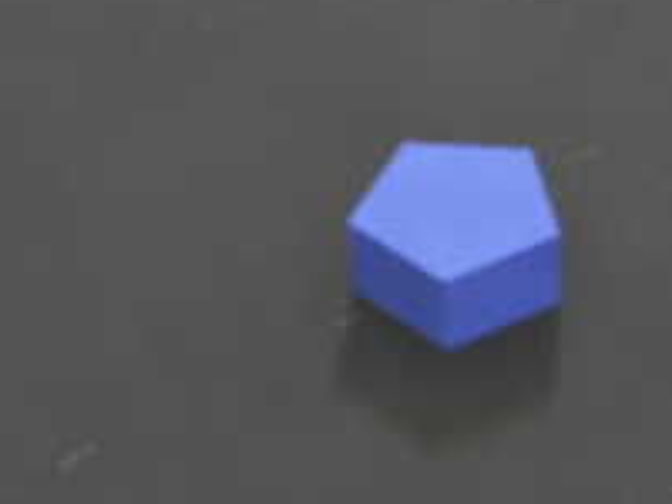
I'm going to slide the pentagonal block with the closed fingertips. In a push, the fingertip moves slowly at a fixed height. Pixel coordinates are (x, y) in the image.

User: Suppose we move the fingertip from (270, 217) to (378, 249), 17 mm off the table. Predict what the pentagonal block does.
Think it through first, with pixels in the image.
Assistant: In the image, it goes mostly right.
The center of mass is at (458, 239). Projected to the push's height, it's at (458, 227).
The push's line passes below the center of mass.
Pushing right, below the center of mass, turns it counterclockwise.
Answer: It slides, and turns counterclockwise by about 20° (seen from above).
